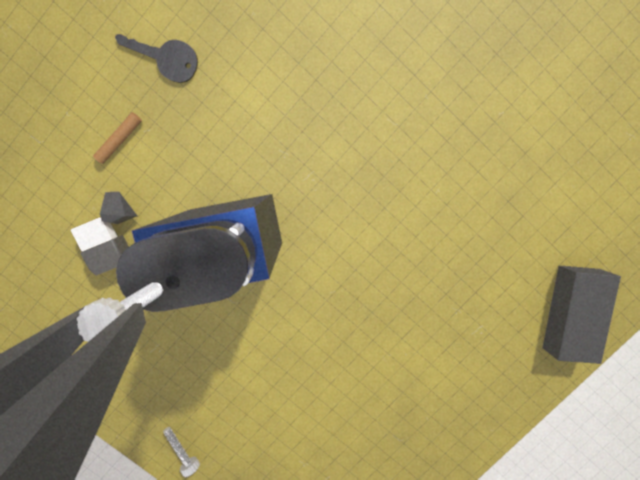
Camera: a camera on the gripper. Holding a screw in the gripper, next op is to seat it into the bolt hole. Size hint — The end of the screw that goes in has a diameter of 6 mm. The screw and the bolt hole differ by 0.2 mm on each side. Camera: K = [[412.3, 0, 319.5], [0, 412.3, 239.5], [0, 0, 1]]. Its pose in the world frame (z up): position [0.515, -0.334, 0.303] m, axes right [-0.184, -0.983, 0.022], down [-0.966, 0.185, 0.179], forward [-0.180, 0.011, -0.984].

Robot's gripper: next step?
Swing the screw's tail end 4° to the right, pivoting on its leading end. Move the screw 3.8 mm to the right. Then push it straight in.
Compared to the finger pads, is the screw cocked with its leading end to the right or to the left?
right
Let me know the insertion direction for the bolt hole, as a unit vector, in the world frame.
[0.00, 0.00, -1.00]
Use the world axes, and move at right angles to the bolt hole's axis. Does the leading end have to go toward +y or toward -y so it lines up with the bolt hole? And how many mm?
-y, 3.8 mm
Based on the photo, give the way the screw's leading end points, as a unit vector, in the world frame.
[-0.03, -0.06, -1.00]
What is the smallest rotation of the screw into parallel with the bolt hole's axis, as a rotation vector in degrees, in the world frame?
[4, -2, 0]
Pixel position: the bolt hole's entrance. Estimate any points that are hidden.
[172, 282]
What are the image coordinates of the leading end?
[155, 289]
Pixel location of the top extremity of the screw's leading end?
[155, 282]
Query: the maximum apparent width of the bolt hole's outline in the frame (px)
15 px
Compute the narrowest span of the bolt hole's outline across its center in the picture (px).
14 px
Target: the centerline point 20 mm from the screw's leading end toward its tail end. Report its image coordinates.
[131, 305]
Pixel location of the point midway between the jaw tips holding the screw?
[117, 312]
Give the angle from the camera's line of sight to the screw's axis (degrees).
29°
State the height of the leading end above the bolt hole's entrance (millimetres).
9.5 mm
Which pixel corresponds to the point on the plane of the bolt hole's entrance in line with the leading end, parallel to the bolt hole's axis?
[163, 282]
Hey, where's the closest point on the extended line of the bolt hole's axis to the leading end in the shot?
[164, 288]
